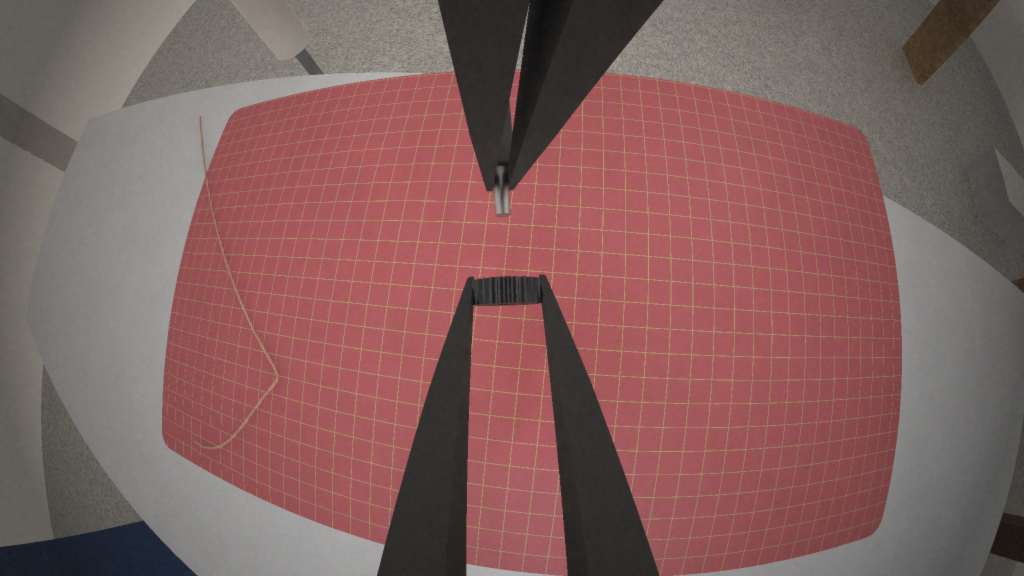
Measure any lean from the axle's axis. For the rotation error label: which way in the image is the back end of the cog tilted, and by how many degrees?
Left, 2.6°
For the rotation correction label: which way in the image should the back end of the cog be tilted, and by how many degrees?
Right, 2.6°
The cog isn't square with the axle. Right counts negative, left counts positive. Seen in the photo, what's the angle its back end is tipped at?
2.6°
